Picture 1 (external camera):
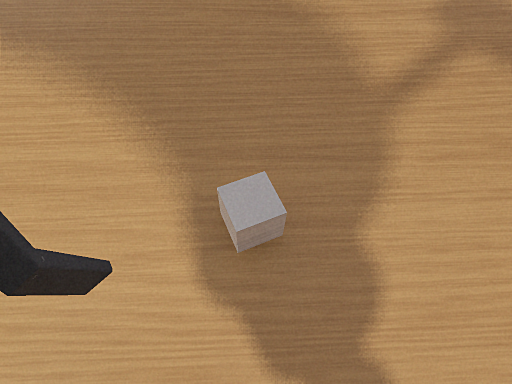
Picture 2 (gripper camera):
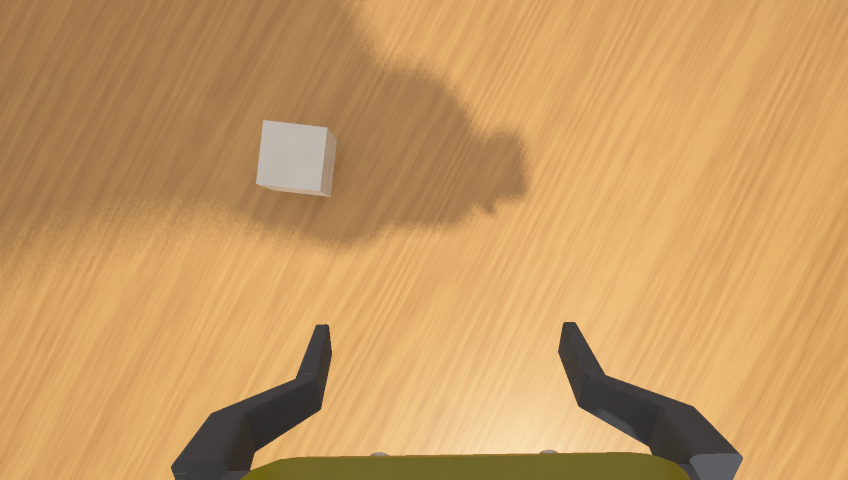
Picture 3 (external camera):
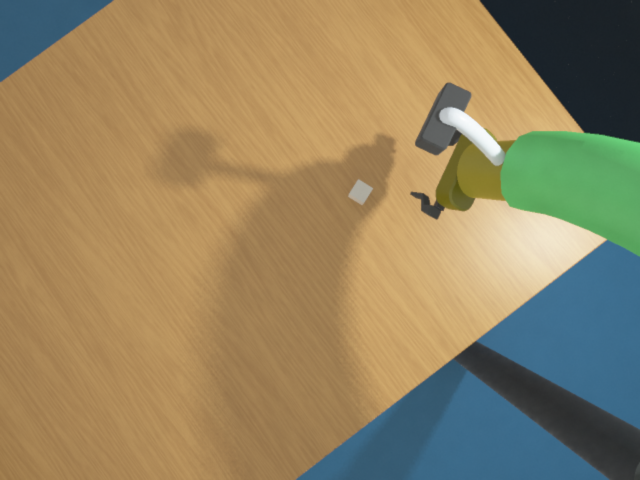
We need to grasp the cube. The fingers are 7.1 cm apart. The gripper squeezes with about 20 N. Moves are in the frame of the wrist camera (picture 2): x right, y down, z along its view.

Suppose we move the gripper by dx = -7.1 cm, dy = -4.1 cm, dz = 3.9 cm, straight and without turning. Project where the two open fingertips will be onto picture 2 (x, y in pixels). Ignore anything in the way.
(165, 212) and (350, 211)

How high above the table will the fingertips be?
1.7 cm

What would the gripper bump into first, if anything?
Nothing

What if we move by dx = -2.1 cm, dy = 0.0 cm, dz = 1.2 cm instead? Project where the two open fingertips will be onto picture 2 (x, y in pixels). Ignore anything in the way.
(275, 332) and (488, 330)

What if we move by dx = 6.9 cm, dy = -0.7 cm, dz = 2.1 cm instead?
(538, 308) and (738, 307)

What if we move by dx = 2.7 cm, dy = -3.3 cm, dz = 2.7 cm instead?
(420, 232) and (615, 231)
